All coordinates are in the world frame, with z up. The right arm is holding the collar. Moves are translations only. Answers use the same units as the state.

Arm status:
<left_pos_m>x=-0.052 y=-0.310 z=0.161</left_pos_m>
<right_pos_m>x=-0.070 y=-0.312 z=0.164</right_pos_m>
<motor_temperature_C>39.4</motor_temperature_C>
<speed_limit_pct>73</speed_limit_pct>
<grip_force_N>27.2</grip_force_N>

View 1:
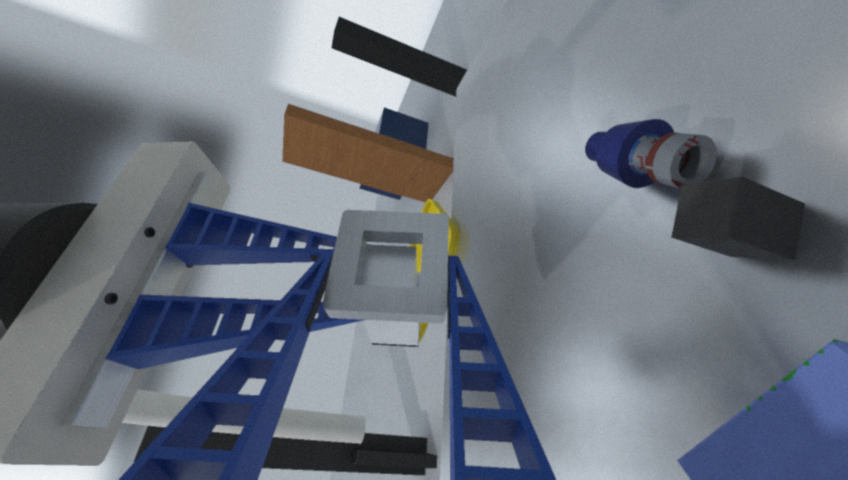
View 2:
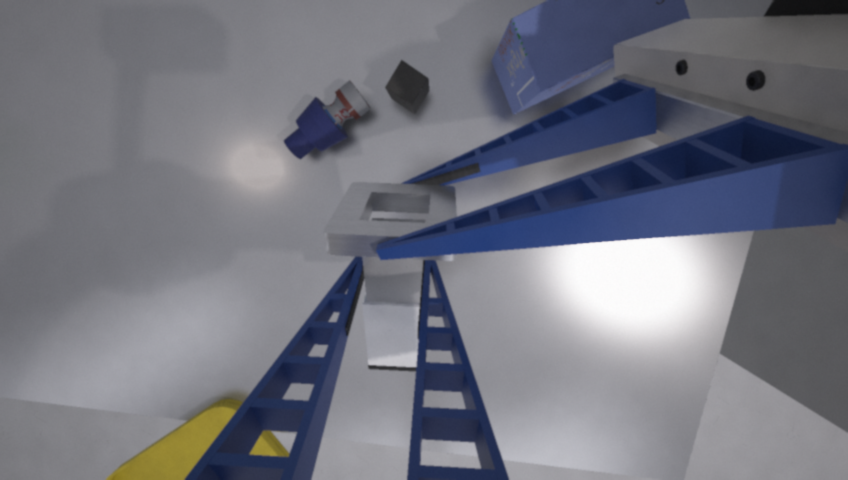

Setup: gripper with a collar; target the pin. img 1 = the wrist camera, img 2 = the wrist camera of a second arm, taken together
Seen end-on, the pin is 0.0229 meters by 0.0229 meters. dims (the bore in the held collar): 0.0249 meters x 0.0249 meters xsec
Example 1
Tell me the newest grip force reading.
27.2 N
